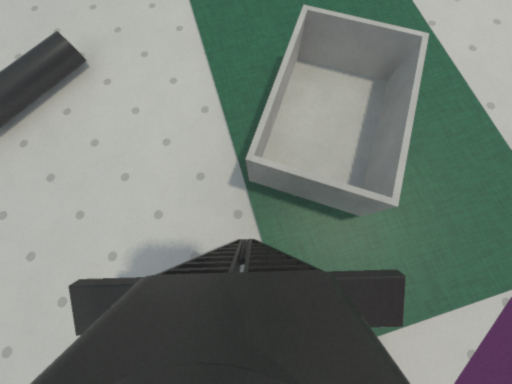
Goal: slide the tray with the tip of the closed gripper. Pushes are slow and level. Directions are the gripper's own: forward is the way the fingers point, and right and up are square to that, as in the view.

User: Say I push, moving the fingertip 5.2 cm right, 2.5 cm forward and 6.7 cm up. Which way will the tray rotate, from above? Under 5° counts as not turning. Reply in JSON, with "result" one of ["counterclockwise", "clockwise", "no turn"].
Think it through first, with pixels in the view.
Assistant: The push goes from (246, 241) to (308, 149).
In the view, it goes mostly up.
The center of mass is at (330, 117). Projected to the push's height, it's at (325, 124).
The push's line passes through the center of mass.
Pushing up, through the center of mass, slides it with almost no turn.
Answer: {"result": "no turn"}

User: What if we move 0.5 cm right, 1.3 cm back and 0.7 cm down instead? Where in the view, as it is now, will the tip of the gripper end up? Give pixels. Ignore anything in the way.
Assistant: (253, 258)
